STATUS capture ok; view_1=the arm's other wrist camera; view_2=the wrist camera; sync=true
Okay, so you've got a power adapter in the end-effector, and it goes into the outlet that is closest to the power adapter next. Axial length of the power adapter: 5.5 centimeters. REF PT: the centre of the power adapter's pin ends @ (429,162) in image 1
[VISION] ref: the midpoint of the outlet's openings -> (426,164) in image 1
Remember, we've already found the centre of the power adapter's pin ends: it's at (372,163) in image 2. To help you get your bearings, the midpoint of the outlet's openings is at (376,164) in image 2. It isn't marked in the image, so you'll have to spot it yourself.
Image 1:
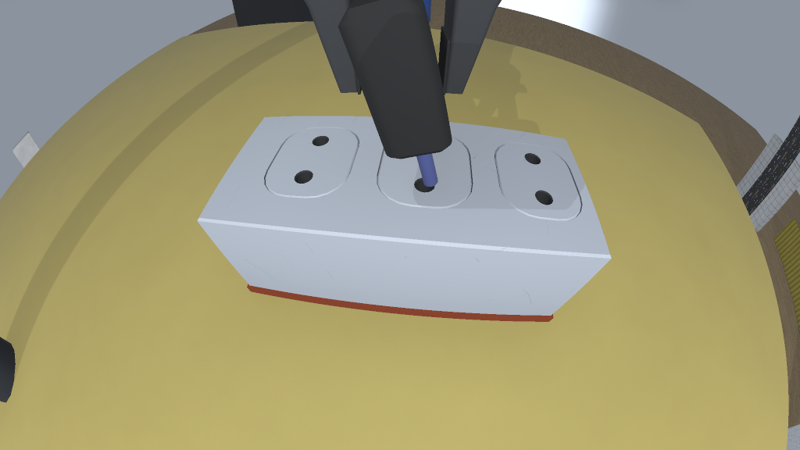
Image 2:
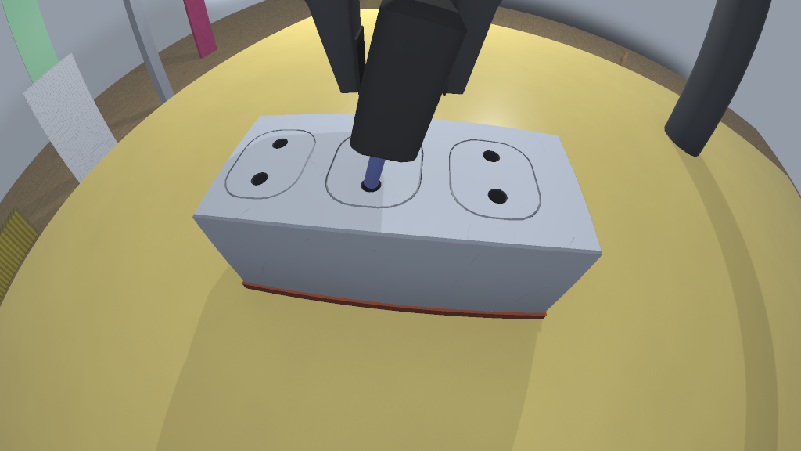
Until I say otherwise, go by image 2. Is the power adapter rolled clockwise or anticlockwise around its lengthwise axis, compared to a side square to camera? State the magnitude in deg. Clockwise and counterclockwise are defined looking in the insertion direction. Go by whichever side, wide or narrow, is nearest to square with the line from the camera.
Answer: Anticlockwise, 6°
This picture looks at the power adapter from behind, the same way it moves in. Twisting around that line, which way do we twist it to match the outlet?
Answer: Clockwise.
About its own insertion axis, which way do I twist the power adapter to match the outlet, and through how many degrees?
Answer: Clockwise, through 6 degrees.
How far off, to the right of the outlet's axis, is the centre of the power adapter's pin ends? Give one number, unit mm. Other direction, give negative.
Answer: -1.0
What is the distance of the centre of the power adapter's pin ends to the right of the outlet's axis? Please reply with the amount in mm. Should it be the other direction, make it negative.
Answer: -1.0
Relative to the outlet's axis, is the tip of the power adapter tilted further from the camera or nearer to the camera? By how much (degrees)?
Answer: Further, 2°
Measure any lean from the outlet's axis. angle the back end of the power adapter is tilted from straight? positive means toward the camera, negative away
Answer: +2°
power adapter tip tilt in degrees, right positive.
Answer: -14
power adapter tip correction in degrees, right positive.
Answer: 14
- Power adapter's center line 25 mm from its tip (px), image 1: (412,94)
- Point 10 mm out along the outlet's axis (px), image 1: (428,139)
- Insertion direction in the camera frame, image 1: [0.00, 0.60, 0.80]
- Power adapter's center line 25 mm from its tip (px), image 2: (391,96)
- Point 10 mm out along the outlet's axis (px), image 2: (374,139)
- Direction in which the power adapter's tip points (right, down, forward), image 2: [-0.25, 0.58, 0.77]
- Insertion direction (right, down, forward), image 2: [0.00, 0.60, 0.80]
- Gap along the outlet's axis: 0.6 mm
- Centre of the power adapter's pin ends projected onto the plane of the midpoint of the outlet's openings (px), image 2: (372,164)
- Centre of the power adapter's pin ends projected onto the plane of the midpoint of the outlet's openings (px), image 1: (429,163)
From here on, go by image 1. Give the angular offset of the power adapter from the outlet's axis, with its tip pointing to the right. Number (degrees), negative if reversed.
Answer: +14
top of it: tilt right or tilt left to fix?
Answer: right
